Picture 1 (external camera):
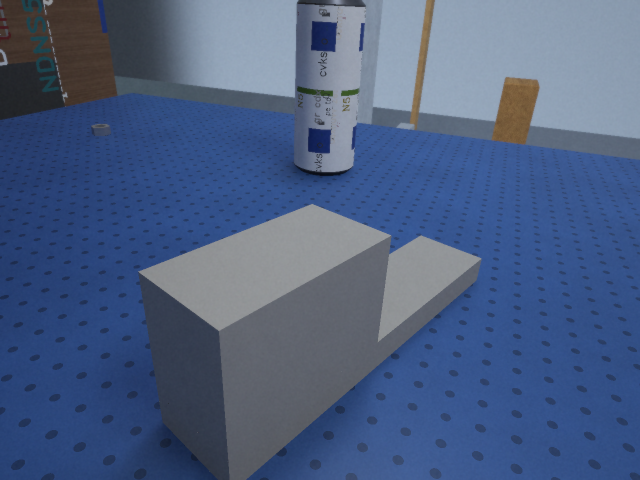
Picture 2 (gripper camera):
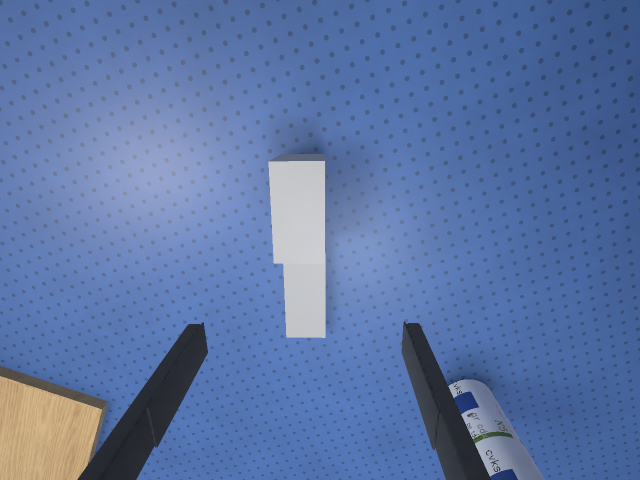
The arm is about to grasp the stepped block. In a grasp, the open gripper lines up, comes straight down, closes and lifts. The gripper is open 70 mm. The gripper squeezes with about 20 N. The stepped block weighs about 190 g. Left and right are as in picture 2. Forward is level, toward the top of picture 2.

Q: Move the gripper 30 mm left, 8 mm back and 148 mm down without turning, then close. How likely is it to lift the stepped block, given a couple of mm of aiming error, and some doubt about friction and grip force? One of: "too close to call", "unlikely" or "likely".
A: too close to call
